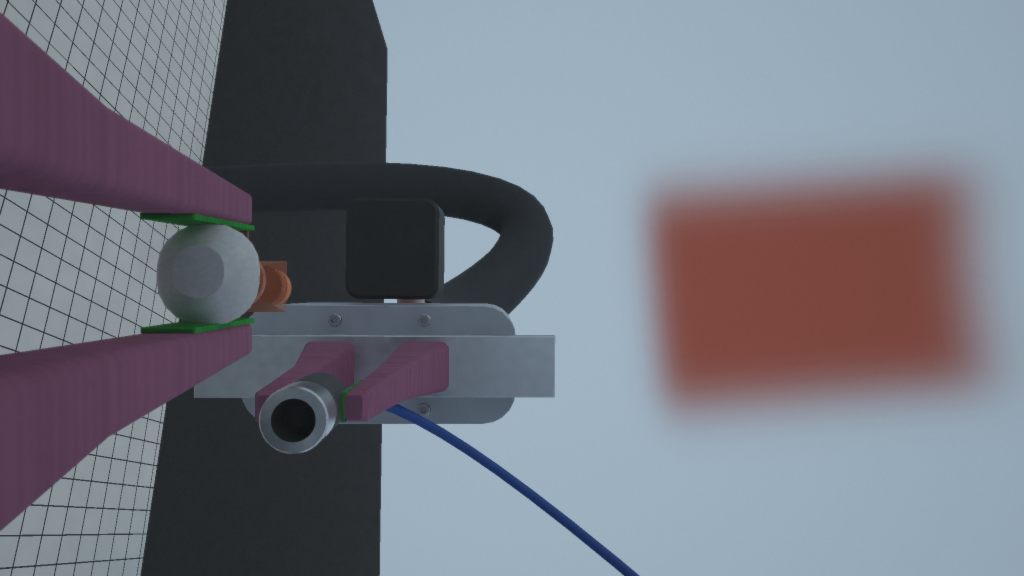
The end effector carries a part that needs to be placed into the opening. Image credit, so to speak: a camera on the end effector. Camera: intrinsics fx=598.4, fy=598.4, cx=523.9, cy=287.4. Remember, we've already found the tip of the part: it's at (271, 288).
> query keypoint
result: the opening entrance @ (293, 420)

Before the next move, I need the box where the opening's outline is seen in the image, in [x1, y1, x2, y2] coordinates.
[270, 398, 315, 442]

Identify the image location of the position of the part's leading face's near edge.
(289, 282)

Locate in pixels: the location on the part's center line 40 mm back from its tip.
(210, 274)

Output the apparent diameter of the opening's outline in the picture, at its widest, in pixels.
45 px

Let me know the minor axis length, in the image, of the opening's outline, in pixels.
43 px

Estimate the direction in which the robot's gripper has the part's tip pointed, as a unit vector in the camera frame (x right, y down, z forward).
[-0.18, 0.05, 0.98]

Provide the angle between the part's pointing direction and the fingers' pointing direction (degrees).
9°

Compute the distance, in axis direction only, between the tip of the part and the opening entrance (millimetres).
0.5 mm

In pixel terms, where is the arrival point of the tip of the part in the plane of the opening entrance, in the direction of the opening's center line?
(272, 288)

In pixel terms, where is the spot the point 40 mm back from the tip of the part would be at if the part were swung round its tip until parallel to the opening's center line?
(182, 286)

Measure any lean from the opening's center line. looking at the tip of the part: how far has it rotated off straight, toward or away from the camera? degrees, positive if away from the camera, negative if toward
+6°

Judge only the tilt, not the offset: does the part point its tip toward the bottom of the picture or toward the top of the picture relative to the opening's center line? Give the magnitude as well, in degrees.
Down, 1°

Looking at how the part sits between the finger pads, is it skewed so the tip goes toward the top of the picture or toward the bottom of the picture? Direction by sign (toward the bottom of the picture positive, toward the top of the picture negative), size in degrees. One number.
4

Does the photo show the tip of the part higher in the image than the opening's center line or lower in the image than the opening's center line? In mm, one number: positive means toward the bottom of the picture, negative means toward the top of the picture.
-29.0

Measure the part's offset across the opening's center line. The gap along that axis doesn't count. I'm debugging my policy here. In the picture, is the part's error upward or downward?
Upward

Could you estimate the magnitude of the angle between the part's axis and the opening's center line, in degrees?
6°
